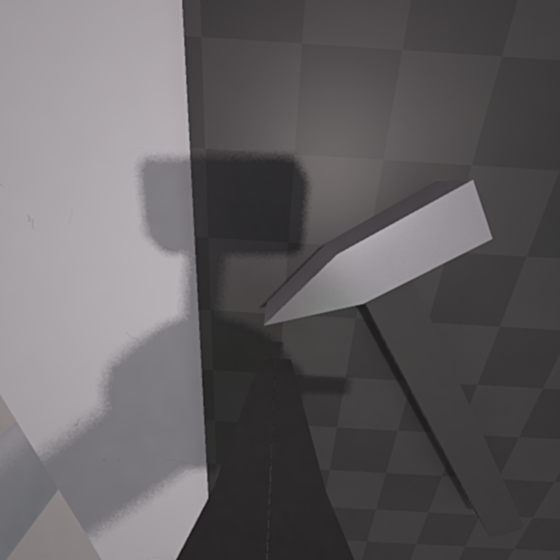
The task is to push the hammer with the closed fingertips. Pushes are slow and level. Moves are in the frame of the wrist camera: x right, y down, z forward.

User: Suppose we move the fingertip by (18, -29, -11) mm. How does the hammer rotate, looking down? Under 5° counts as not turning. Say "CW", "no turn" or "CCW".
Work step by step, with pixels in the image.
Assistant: The push goes from (275, 366) to (324, 295).
In the image, it goes mostly up.
The center of mass is at (387, 279). Projected to the push's height, it's at (392, 284).
The push's line passes left of the center of mass.
Pushing up, left of the center of mass, turns it clockwise.
Answer: CW
